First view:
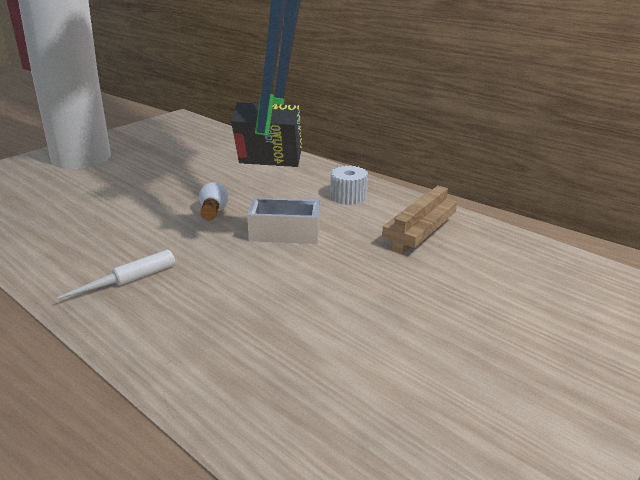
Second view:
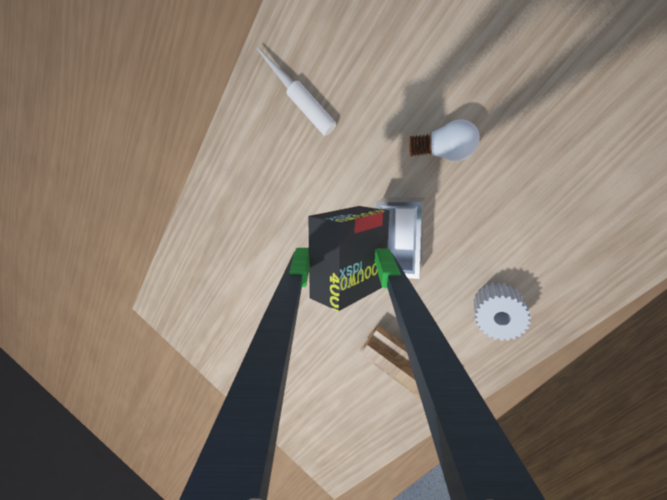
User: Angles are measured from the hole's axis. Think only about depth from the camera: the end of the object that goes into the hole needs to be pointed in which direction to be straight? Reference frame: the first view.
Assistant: Toward the camera

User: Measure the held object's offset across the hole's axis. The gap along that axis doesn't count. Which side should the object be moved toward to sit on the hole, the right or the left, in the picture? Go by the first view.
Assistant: right

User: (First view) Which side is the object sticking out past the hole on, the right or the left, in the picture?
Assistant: left

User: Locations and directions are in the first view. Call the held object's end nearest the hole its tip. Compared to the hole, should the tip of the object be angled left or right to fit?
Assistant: Left.

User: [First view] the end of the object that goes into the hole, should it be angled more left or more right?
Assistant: left

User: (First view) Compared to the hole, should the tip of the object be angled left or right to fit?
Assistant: Left.

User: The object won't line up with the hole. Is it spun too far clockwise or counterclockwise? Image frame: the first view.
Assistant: It's spun 4° too far clockwise.

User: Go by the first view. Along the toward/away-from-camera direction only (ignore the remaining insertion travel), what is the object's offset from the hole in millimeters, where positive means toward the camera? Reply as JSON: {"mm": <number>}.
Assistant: {"mm": 6}

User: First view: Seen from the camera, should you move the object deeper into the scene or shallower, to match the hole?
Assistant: Deeper

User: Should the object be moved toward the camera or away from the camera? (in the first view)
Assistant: away from the camera
